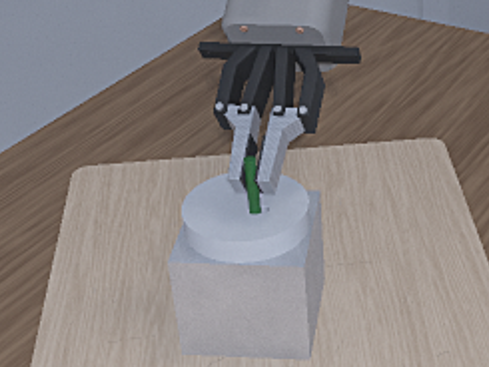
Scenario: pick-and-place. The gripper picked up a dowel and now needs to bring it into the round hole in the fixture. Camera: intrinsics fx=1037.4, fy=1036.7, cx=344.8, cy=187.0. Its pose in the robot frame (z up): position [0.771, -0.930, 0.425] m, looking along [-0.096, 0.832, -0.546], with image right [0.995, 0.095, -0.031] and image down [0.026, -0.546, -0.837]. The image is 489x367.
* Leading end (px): (255, 211)
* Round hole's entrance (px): (262, 209)
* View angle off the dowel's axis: 60°
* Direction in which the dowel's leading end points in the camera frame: [0.05, 0.88, 0.48]
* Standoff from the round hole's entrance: 3.2 mm
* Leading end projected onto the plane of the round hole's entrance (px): (255, 216)

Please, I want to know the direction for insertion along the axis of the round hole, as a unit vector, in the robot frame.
[0.00, 0.00, -1.00]

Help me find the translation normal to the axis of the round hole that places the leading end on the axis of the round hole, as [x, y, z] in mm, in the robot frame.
[2.8, 7.2, 0.0]

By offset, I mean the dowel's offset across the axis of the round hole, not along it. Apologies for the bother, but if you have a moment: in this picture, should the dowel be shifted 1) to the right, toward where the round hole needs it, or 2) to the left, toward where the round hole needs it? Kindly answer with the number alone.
1

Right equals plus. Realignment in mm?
4.3 mm

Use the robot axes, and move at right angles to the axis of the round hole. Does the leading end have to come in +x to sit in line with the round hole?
Yes

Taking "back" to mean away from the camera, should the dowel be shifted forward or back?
back

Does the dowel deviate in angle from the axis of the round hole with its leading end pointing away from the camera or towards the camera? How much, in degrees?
Towards, 4°
